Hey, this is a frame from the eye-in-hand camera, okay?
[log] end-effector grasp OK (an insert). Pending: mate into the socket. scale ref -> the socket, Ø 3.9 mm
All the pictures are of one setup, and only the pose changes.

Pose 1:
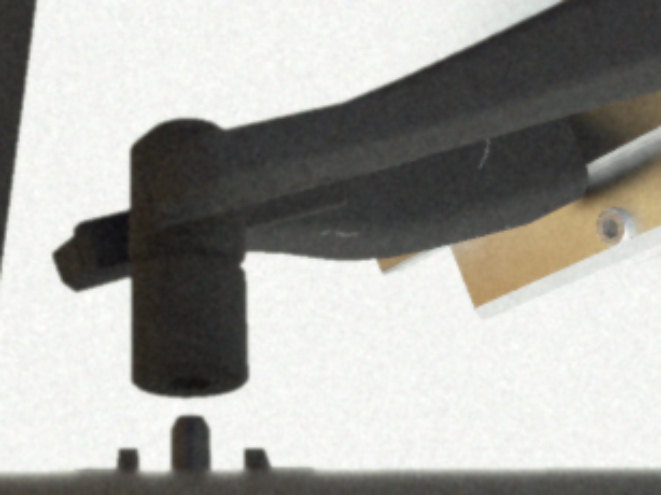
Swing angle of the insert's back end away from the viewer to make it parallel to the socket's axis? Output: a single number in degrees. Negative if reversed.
0
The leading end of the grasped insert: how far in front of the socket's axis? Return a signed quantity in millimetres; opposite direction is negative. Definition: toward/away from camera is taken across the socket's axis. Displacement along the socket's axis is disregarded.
0.0
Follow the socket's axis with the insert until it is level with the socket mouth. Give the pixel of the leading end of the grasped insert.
(189, 384)

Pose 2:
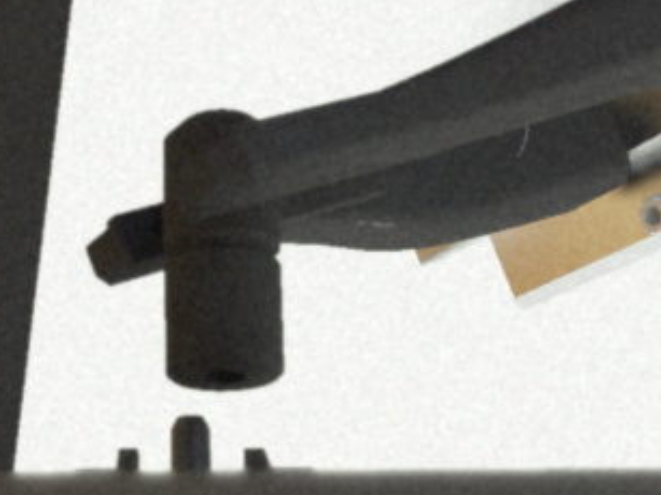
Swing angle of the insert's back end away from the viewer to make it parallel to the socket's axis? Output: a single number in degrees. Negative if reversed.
0
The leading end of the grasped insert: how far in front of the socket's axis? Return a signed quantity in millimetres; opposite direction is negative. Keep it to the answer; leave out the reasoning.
-0.9
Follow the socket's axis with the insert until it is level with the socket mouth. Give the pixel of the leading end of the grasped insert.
(189, 381)

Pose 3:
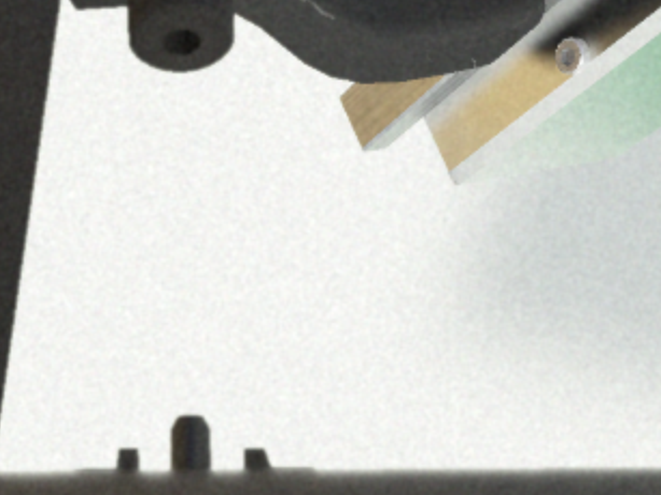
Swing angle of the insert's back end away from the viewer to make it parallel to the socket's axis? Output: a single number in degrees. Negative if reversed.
-8
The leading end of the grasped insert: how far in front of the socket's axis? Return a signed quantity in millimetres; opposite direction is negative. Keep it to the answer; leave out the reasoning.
-1.1
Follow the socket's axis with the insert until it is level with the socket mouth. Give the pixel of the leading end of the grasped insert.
(179, 49)

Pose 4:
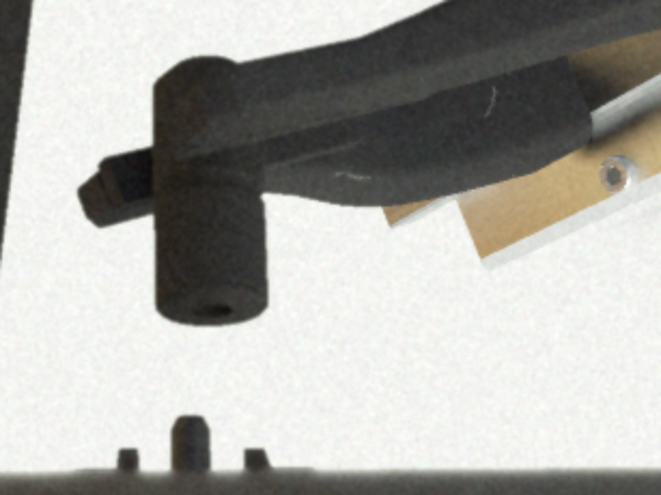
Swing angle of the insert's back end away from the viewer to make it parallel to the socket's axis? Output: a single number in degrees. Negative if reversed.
0
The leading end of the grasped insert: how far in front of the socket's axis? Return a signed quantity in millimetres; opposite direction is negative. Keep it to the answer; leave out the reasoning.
3.2
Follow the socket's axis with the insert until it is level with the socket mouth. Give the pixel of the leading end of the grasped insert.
(187, 300)

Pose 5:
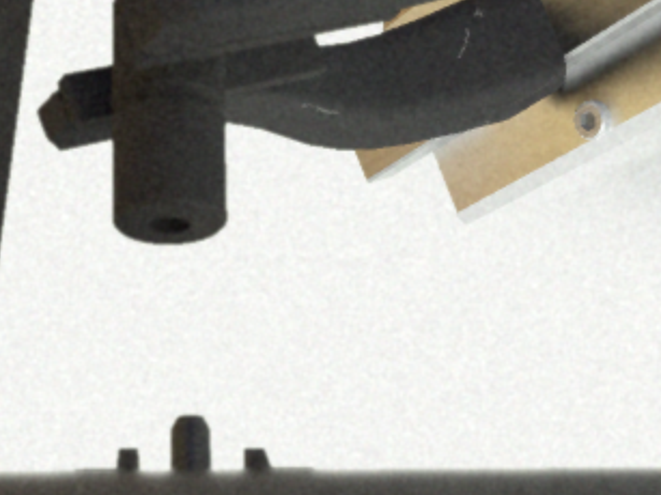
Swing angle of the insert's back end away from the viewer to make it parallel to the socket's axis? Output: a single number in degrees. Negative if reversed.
0
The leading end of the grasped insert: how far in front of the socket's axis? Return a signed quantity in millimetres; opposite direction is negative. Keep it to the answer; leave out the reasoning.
-0.1
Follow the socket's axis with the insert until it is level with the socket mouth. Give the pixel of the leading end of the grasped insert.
(187, 225)

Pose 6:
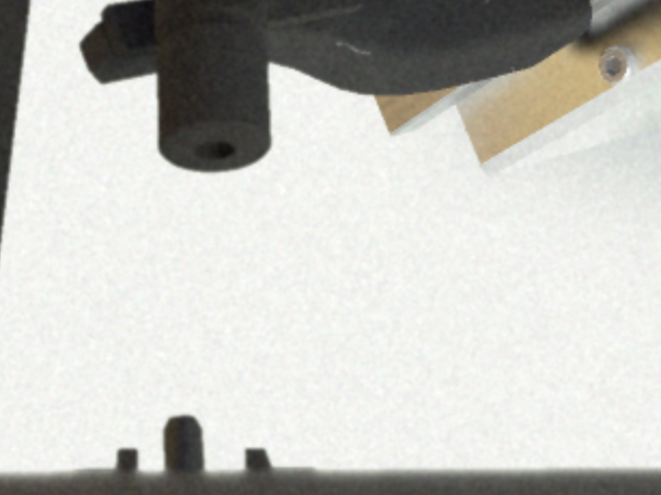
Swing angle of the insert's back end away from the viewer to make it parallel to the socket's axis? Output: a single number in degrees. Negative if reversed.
-2
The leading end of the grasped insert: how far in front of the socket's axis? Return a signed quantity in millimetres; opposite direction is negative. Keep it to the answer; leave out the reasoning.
0.2
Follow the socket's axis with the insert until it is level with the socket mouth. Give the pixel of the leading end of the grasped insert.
(175, 151)
